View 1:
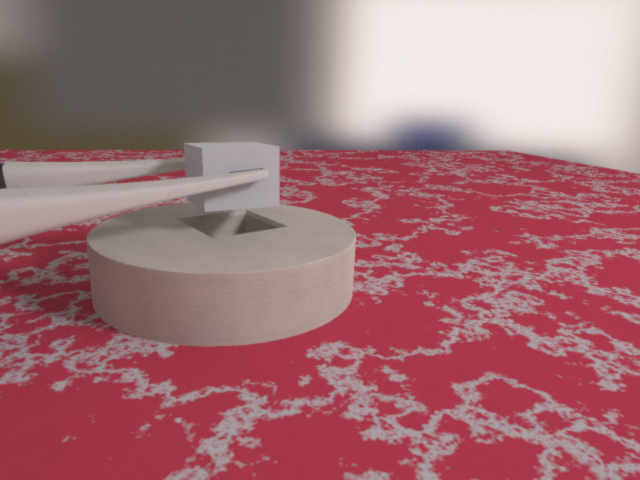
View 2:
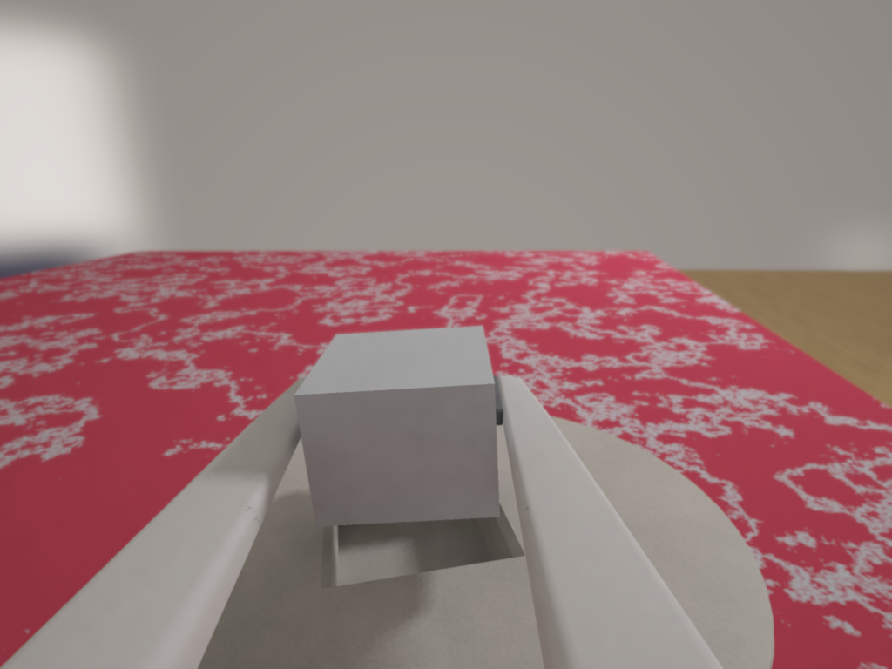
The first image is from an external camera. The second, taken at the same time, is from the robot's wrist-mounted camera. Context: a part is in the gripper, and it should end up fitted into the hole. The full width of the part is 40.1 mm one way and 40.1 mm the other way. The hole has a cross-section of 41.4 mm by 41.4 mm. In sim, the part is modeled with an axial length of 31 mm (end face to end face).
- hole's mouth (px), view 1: [231, 222]
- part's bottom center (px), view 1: [231, 202]
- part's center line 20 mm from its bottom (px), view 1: [230, 165]
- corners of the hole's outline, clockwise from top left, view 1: [180, 219], [245, 210], [283, 226], [215, 236]
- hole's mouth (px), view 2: [413, 509]
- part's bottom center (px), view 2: [413, 470]
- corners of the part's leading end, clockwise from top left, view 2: [350, 436], [487, 428], [499, 517], [316, 526]
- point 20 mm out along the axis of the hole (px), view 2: [410, 440]
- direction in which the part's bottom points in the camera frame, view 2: [0.06, 0.95, 0.30]
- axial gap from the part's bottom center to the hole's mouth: 11.4 mm
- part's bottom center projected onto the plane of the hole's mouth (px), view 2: [415, 509]
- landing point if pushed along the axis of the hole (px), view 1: [232, 222]
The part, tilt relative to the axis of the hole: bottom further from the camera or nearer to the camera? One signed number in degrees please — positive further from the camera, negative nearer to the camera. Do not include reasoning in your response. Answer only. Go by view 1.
-2
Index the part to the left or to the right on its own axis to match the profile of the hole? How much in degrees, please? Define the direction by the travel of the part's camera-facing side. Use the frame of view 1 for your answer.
right, 12°
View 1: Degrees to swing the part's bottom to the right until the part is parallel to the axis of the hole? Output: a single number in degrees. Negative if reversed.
-1
